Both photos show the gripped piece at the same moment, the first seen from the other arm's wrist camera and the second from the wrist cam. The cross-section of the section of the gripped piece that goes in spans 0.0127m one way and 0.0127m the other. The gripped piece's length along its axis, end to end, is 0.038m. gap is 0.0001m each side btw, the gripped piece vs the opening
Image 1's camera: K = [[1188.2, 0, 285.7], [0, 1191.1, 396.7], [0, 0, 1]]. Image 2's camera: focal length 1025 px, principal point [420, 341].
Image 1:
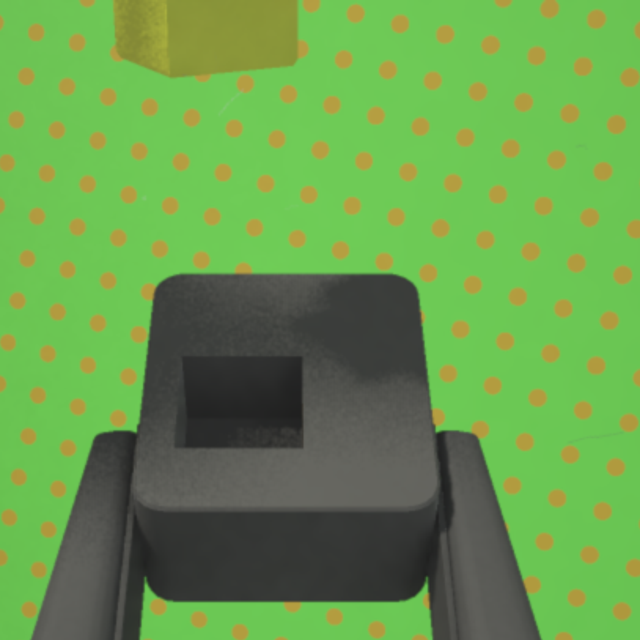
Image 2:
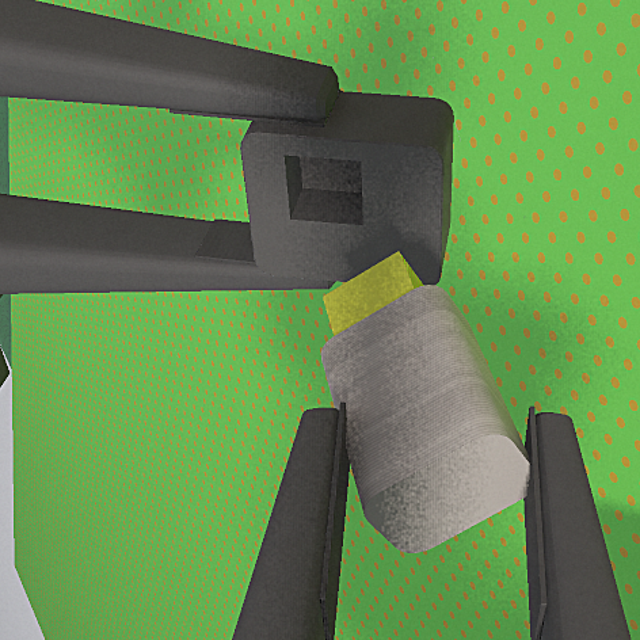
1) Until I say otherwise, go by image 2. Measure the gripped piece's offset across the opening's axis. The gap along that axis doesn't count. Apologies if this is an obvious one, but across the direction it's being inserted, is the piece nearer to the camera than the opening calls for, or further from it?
nearer
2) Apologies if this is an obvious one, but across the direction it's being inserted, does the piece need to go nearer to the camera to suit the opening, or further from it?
further
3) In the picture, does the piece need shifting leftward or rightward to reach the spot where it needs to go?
It needs shifting leftward.
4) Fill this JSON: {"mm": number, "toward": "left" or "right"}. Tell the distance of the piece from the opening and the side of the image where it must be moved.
{"mm": 13, "toward": "left"}
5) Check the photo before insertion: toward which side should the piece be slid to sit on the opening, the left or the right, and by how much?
The left, 13 mm
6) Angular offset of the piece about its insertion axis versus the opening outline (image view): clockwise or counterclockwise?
counterclockwise
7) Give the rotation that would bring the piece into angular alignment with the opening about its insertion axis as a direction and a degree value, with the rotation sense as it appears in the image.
clockwise 28 deg
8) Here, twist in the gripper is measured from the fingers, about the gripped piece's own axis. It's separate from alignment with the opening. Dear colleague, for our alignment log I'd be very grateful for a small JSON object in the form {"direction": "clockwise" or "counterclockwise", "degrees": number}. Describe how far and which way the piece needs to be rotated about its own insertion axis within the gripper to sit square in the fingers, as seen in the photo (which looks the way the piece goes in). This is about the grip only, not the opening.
{"direction": "clockwise", "degrees": 28}
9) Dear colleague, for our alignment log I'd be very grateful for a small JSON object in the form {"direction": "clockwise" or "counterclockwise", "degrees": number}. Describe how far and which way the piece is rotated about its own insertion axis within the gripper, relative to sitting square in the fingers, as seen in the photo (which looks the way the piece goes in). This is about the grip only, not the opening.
{"direction": "counterclockwise", "degrees": 28}
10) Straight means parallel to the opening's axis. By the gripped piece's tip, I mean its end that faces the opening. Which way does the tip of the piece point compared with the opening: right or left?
Left
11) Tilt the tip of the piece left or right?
Right
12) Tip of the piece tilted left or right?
Left
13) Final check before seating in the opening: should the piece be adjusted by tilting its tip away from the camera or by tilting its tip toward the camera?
It should be adjusted by tilting its tip 6° toward the camera.
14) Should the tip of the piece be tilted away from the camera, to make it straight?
No
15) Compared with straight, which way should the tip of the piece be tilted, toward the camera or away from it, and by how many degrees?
Toward the camera, 6°
